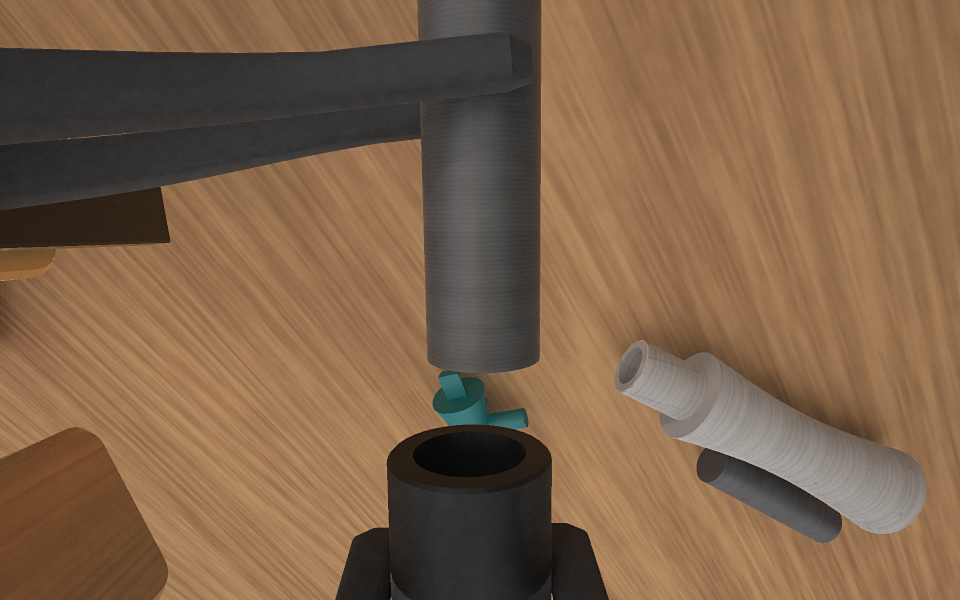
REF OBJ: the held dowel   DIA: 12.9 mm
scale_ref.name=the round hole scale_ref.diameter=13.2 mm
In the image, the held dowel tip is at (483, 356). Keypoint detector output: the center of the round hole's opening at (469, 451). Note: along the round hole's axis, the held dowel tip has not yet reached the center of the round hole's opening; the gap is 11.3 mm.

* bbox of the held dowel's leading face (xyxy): [427, 343, 539, 373]
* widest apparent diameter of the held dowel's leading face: 112 px
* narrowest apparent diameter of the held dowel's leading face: 29 px
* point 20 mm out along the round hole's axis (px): (466, 282)
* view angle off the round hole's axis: 67 degrees
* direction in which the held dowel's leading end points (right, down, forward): [0.01, 0.99, 0.15]
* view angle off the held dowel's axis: 75 degrees
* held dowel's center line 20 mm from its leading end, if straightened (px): (481, 179)
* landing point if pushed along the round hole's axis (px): (484, 451)
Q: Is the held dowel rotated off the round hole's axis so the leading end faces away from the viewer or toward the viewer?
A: away
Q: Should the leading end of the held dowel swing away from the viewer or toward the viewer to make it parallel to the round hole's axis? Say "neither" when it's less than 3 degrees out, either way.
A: neither
